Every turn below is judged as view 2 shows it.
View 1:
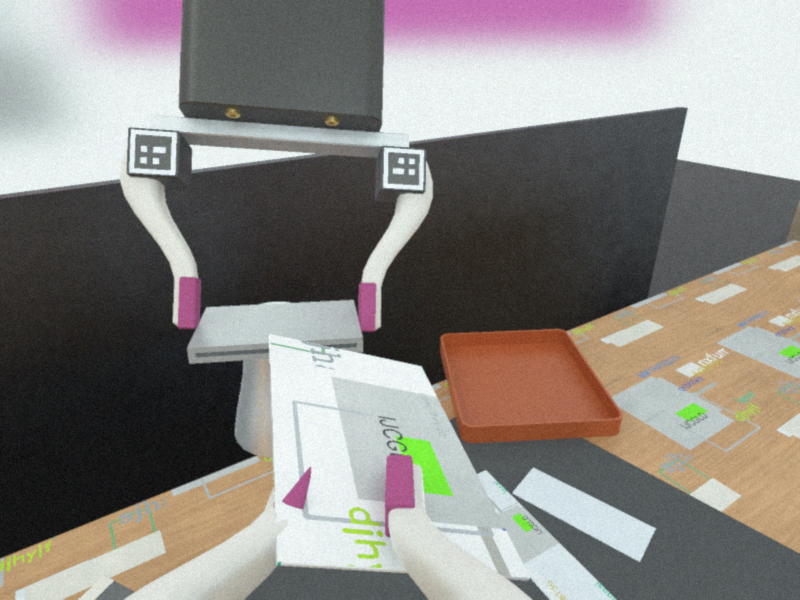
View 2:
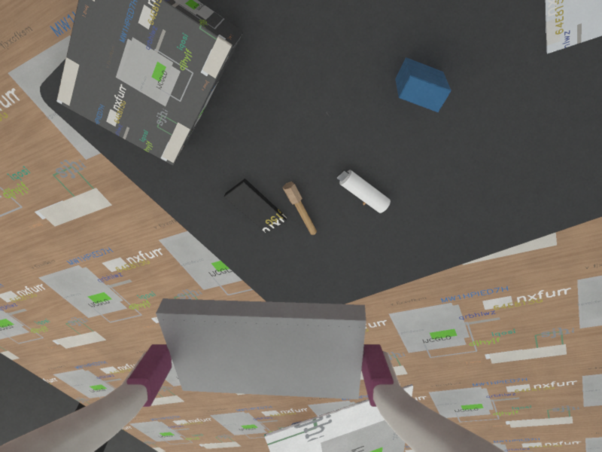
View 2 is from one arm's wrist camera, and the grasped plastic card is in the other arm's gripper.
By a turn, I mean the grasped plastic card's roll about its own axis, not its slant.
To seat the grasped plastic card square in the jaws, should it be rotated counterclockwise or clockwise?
Clockwise
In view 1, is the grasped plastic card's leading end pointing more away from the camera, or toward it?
Away
